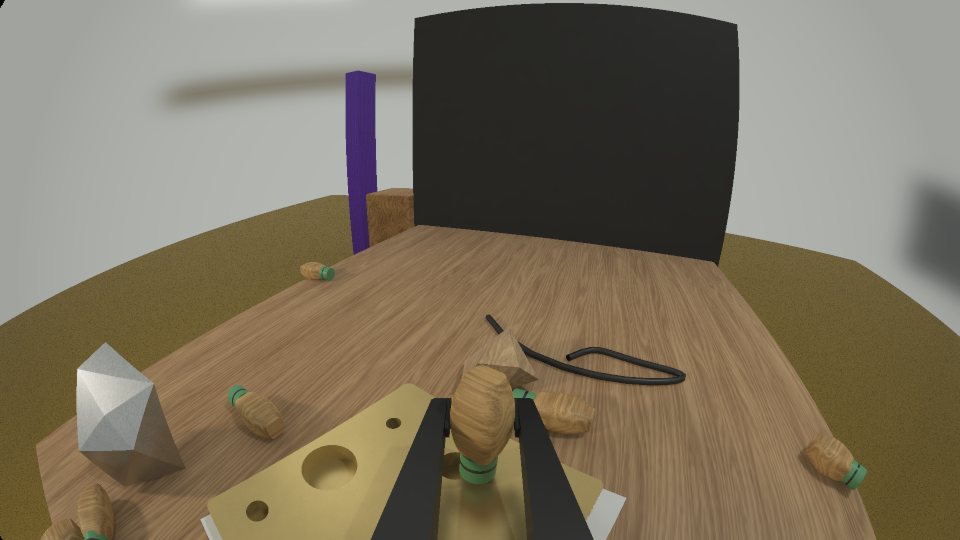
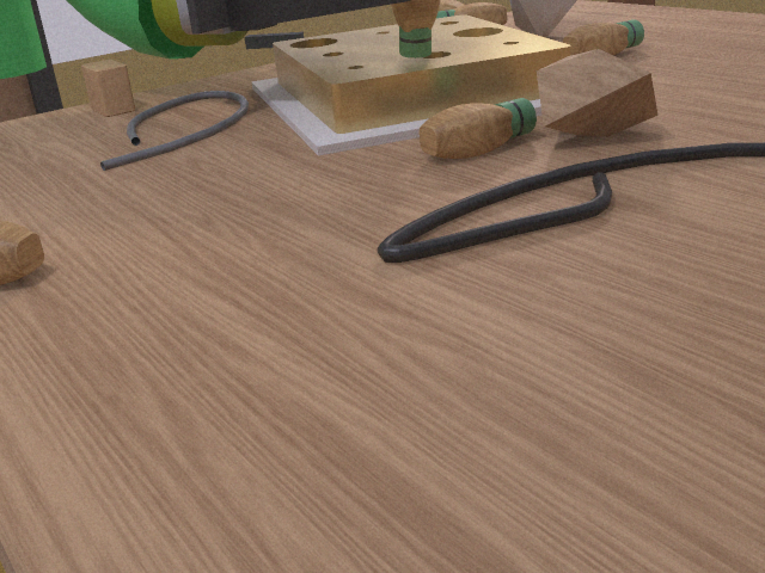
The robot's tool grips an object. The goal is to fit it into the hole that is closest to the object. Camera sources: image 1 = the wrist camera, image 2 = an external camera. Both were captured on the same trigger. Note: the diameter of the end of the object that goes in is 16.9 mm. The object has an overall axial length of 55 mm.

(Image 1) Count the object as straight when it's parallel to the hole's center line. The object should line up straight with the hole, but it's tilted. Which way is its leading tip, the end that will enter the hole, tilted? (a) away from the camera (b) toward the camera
b
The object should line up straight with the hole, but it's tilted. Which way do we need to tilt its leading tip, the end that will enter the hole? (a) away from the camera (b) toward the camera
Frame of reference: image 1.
a
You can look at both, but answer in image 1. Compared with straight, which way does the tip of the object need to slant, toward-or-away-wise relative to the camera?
Away from the camera
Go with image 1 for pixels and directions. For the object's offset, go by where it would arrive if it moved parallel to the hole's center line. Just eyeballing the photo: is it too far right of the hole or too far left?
It's too far right.
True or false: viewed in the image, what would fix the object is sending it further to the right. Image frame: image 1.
False
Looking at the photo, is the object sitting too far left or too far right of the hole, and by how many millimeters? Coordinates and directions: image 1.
Too far right, 10.5 mm
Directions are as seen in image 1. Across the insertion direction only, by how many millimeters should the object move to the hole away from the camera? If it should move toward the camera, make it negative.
+5.8 mm
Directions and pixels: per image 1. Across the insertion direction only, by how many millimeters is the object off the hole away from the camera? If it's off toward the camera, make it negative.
-5.8 mm
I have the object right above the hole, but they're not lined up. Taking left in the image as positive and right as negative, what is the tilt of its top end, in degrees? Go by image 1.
-3°
